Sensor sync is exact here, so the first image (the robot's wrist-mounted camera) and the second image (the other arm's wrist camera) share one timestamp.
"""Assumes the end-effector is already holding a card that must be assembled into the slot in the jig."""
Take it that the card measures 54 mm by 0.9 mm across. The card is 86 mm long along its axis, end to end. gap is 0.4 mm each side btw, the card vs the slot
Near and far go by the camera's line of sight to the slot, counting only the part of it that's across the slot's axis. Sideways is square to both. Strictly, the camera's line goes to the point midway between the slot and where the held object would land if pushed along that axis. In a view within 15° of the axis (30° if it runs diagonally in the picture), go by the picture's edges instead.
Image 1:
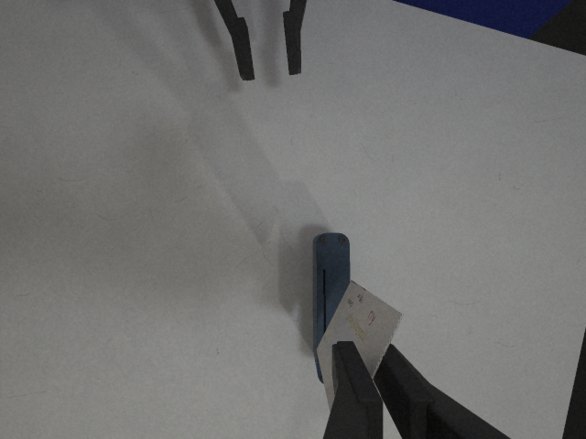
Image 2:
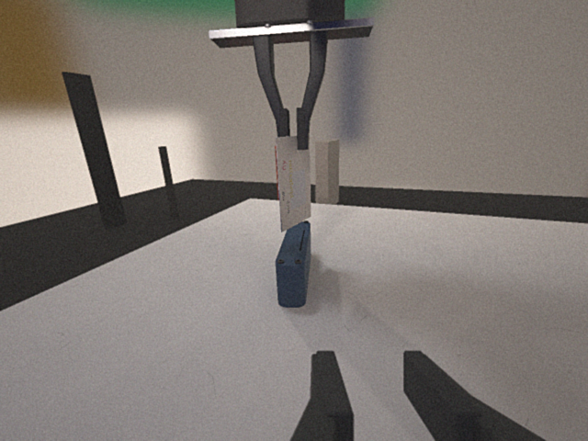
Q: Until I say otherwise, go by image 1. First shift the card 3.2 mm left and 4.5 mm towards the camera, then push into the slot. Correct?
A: Not yet. Twist the card 28 degrees counterclockwise, as seen from its back end. Then make that move, and guide it straight in.
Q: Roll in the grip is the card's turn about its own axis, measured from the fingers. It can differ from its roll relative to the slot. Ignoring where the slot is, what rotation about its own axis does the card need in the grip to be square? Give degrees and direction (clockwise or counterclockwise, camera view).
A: 28° counterclockwise
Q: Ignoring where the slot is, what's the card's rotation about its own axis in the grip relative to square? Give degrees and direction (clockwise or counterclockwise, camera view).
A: 28° clockwise
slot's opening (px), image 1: (324, 305)
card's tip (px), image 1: (334, 314)
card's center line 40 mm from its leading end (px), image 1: (346, 335)
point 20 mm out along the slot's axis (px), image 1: (328, 312)
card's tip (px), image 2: (297, 223)
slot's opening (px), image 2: (302, 239)
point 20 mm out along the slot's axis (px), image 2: (301, 221)
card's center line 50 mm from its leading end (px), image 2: (295, 175)
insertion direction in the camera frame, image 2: [0.04, 0.95, 0.32]
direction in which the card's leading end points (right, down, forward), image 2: [0.04, 0.95, 0.32]
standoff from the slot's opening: 16.5 mm
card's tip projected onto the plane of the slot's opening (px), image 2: (297, 238)
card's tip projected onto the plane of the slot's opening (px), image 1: (331, 308)
